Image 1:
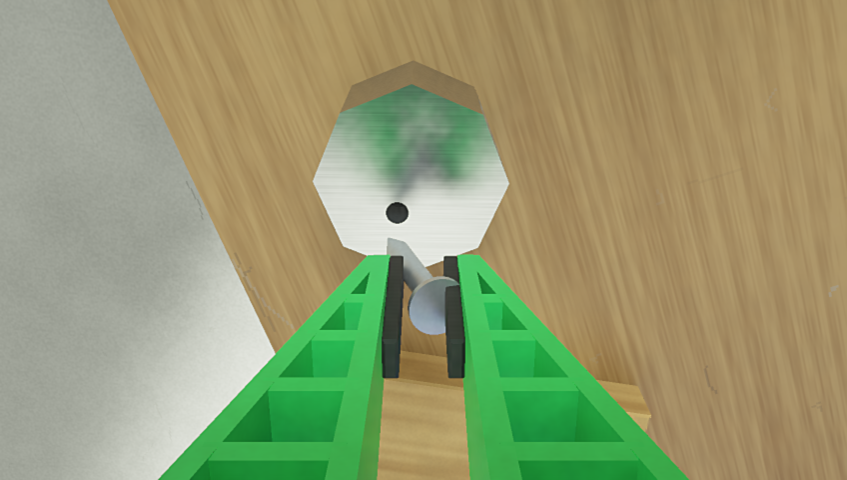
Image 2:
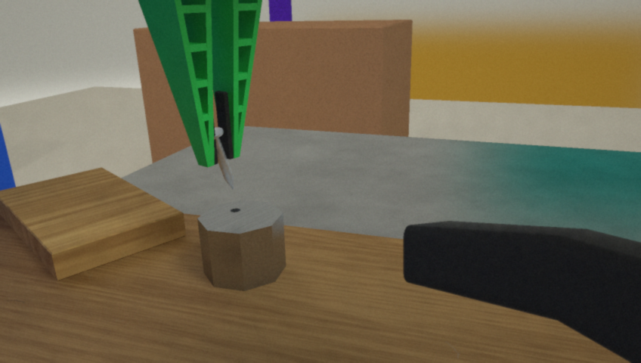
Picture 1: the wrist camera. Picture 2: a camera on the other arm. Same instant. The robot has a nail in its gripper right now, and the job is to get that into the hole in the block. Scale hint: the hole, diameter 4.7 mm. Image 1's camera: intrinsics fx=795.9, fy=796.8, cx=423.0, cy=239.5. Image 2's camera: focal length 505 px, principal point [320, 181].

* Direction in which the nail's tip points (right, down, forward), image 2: [0.21, 0.81, 0.54]
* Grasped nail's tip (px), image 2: [233, 188]
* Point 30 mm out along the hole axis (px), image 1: [391, 274]
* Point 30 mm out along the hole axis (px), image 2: [229, 148]
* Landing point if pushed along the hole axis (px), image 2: [234, 208]
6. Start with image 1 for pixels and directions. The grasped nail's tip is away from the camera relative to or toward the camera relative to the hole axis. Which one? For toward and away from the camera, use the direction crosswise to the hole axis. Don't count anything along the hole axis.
Away
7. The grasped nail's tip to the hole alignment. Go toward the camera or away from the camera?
Toward
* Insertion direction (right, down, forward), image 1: [0.00, -0.37, 0.93]
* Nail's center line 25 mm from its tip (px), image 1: [429, 293]
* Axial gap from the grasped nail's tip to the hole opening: 1.0 cm
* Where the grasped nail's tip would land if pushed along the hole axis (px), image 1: [390, 220]
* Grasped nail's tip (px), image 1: [388, 238]
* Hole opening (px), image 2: [235, 210]
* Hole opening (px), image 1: [397, 213]
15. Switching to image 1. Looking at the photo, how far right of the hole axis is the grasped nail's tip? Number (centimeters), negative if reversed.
-0.1
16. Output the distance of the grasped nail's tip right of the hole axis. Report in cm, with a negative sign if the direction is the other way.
-0.1
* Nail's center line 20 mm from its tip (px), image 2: [219, 152]
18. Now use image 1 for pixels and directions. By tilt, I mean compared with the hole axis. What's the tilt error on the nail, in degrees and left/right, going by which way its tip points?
17° left
